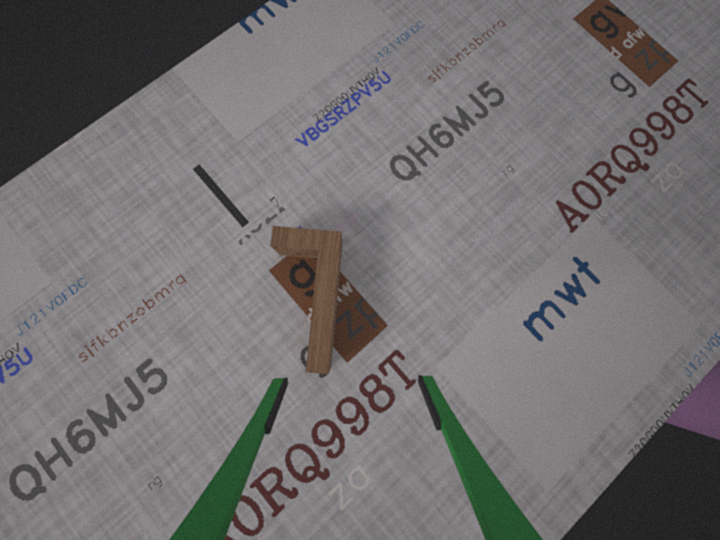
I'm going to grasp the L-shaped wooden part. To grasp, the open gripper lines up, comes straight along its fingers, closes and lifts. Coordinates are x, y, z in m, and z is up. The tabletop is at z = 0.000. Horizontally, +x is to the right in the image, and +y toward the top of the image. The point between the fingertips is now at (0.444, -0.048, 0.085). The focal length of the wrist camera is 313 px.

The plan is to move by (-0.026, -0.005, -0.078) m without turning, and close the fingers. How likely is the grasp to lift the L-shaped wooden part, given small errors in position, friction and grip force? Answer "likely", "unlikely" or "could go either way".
could go either way

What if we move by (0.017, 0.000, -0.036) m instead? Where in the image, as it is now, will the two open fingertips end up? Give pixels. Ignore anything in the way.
(325, 370) and (432, 368)

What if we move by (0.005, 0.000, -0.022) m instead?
(304, 373) and (418, 372)

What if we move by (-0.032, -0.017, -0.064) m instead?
(260, 389) and (356, 387)

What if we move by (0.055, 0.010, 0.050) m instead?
(403, 376) and (579, 373)
